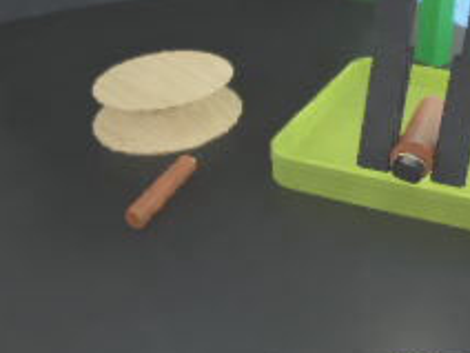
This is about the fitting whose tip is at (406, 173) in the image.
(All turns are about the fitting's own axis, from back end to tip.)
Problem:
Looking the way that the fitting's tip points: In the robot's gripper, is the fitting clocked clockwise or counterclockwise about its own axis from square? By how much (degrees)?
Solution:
counterclockwise, 9°

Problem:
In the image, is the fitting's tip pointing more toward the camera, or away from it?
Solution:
toward
